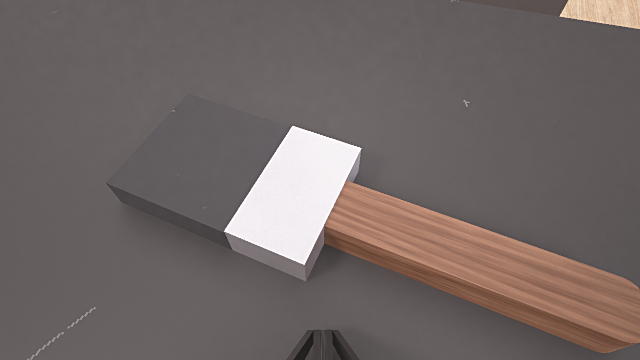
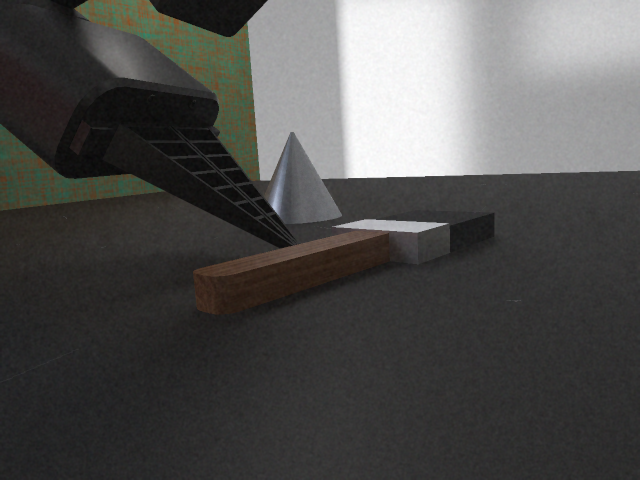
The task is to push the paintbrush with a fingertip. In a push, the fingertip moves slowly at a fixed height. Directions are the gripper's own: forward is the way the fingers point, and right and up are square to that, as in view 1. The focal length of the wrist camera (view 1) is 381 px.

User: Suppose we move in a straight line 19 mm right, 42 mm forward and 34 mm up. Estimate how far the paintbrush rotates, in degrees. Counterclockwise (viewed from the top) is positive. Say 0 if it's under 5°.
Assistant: 23
